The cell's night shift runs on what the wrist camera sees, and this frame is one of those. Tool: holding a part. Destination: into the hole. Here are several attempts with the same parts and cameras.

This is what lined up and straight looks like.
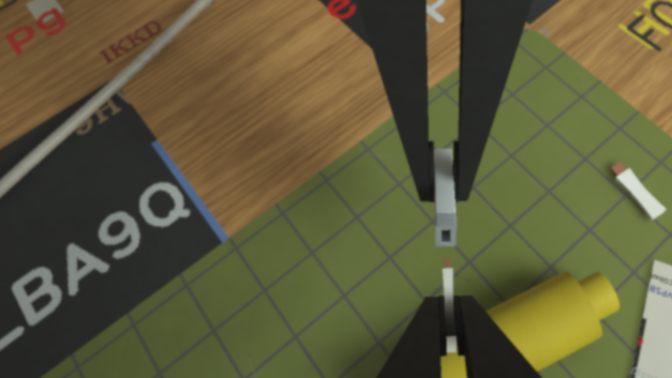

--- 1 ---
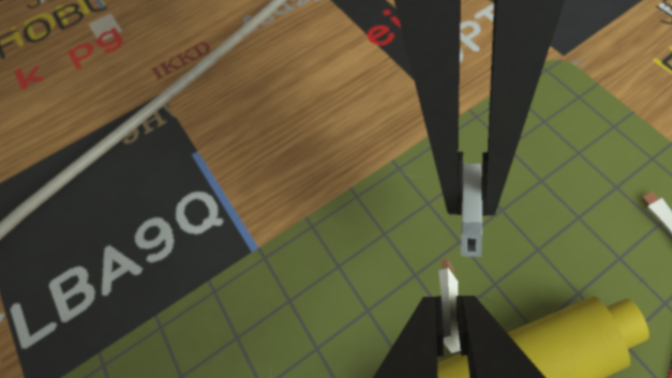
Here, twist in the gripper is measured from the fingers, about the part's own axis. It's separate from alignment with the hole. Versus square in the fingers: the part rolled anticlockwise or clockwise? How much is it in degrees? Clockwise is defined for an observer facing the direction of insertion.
anticlockwise, 24 deg
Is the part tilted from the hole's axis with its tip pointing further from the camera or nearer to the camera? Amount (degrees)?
nearer, 6 deg
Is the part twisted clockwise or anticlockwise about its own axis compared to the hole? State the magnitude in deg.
anticlockwise, 24 deg
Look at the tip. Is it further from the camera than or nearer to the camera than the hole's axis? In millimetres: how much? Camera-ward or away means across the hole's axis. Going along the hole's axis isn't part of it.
nearer, 1.3 mm
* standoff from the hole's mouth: 9.8 mm

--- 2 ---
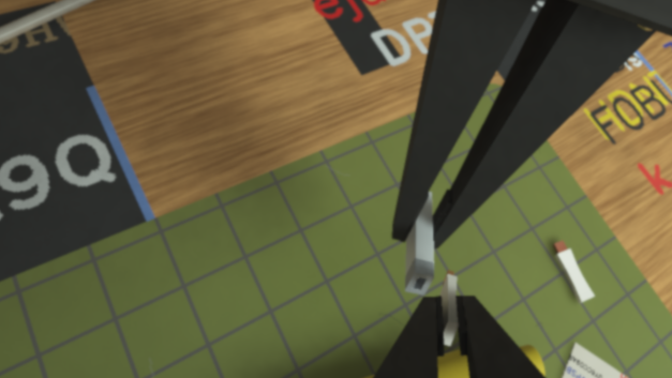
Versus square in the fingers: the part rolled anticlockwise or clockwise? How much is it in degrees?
clockwise, 19 deg
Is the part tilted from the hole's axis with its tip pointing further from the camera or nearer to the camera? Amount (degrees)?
further, 19 deg
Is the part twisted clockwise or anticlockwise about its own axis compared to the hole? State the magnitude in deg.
anticlockwise, 2 deg
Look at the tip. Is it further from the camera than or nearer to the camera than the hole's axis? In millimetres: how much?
nearer, 4.3 mm
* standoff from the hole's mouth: 1.0 mm

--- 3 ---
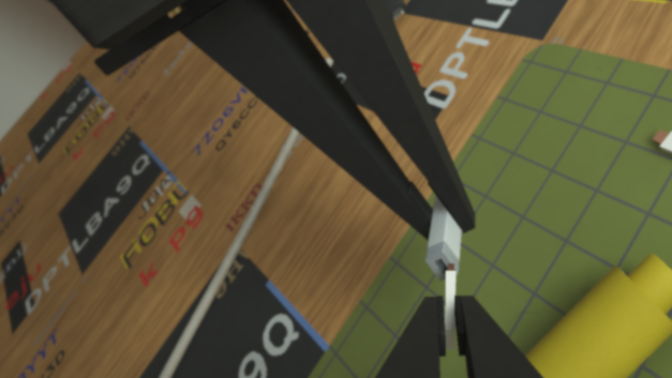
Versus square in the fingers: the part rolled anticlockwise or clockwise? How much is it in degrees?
0 deg
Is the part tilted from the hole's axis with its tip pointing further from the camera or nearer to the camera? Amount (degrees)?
nearer, 1 deg
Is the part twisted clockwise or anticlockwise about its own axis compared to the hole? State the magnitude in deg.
clockwise, 31 deg
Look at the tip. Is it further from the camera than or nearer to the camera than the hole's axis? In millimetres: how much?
nearer, 0.8 mm
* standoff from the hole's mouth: 1.5 mm
